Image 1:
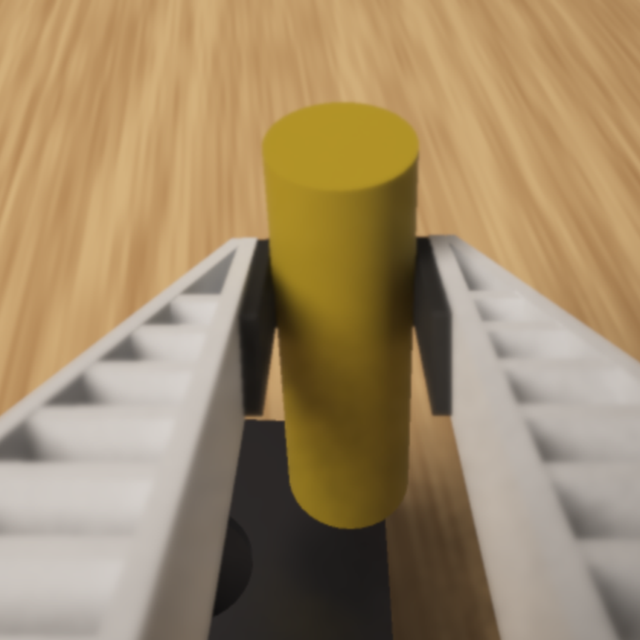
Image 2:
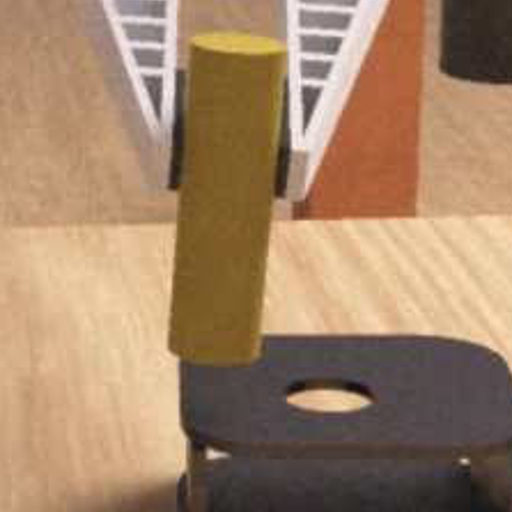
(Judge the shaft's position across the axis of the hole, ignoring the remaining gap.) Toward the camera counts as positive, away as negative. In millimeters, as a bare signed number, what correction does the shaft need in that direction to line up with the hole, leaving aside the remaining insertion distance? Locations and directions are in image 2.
-9
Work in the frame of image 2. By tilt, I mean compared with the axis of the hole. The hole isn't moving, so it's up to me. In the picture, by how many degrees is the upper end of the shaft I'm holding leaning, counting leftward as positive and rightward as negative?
-3.8°
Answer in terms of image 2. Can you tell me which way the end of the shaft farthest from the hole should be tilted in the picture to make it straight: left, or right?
Left
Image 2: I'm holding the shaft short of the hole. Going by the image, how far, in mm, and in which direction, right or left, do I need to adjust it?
22 mm, right
